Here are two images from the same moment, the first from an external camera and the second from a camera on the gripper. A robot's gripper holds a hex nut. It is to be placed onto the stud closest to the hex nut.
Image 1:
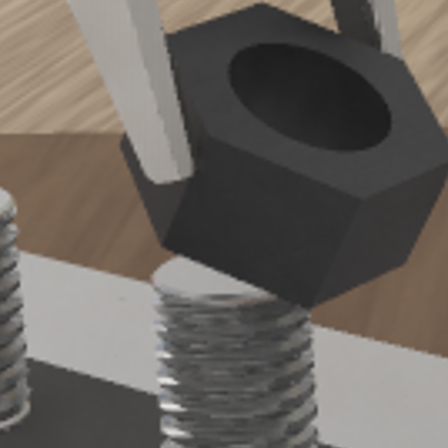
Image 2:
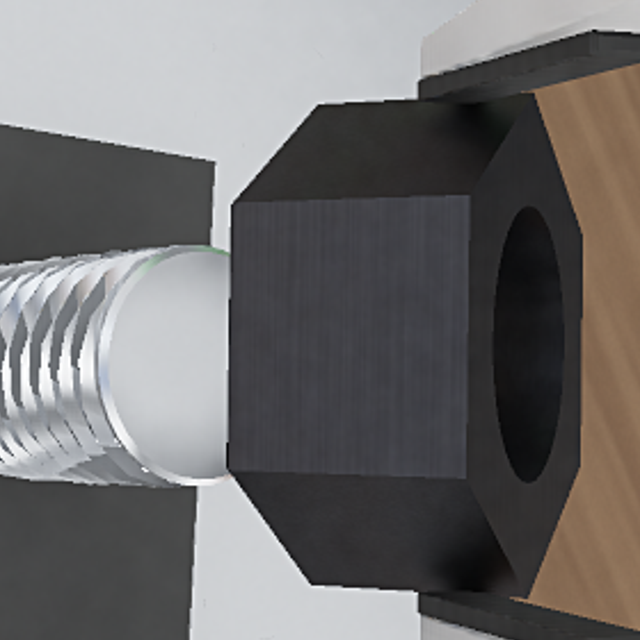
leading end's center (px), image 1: [260, 206]
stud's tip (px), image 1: [230, 270]
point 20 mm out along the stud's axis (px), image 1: [223, 138]
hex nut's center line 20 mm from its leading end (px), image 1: [309, 98]
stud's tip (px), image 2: [204, 365]
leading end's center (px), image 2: [311, 343]
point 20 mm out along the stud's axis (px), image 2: [341, 360]
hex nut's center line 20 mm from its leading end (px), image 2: [526, 344]
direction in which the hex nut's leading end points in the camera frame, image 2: [-0.90, 0.00, 0.44]
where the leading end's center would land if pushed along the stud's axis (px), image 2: [245, 346]
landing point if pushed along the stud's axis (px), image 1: [264, 272]
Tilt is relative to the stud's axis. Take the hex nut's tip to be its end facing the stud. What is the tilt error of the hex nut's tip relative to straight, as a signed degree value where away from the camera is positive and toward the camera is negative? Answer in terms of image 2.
-30°
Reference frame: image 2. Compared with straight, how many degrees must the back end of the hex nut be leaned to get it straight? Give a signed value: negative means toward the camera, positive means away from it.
-30°
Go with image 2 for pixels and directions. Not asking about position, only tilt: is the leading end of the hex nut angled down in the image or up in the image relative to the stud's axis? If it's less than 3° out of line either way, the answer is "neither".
neither
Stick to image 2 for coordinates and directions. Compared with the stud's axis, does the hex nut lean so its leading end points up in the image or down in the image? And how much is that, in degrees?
up, 2°
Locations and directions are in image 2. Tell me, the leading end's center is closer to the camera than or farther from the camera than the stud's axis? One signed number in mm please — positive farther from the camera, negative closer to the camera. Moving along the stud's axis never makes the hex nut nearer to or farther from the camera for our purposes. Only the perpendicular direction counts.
4.9
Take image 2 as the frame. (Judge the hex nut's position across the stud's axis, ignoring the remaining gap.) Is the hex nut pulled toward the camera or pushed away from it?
pushed
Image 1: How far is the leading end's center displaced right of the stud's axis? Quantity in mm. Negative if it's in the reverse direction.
4.9
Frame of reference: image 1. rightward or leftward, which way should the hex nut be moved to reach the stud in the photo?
leftward
